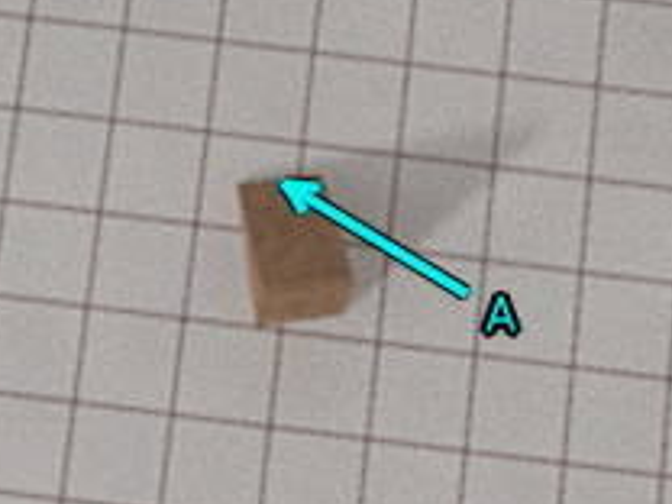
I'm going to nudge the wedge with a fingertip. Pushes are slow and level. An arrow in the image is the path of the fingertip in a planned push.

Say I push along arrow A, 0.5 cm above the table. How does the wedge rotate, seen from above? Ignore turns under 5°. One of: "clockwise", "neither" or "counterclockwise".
counterclockwise
